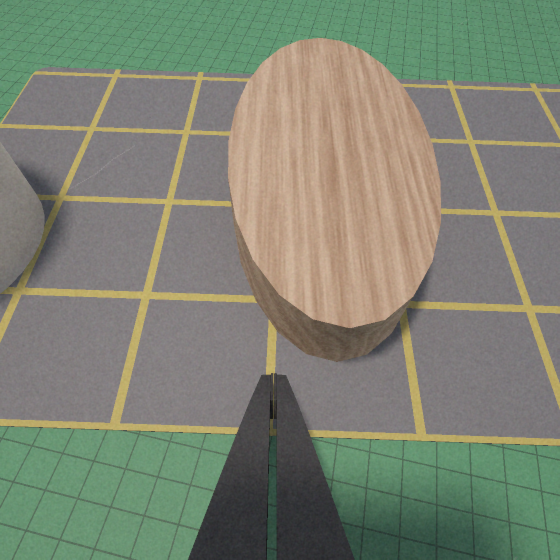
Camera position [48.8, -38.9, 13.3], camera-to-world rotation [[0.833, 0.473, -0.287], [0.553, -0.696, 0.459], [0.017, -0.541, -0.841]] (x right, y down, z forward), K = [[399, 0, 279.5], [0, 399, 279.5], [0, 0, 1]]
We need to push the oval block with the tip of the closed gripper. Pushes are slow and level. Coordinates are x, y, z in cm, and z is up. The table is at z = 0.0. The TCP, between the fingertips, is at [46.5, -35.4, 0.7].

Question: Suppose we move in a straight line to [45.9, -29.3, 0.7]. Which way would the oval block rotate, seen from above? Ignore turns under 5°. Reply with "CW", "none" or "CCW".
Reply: CCW

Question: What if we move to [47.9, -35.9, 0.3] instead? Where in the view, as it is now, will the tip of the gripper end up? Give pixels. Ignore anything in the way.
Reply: [301, 422]
